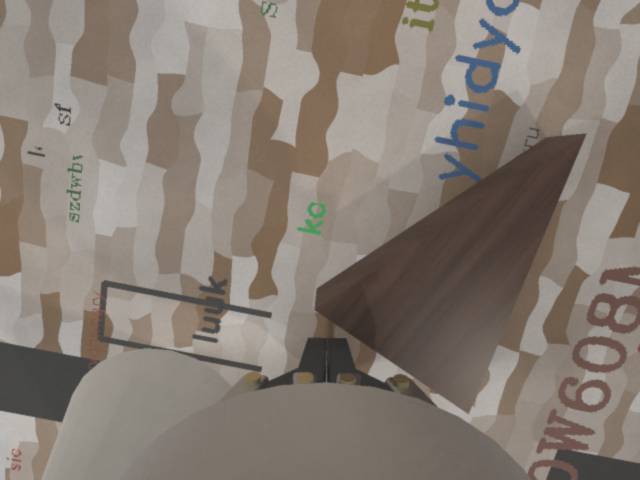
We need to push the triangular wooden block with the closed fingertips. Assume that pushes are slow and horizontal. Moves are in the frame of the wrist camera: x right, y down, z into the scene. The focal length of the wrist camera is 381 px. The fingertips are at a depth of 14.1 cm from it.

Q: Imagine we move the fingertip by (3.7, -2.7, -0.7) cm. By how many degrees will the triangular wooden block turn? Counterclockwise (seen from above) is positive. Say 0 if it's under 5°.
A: 0

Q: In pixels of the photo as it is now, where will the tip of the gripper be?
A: (431, 290)

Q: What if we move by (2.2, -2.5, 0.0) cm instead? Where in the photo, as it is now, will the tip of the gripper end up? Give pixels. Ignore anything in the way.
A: (385, 292)

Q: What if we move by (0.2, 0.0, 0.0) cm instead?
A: (331, 361)
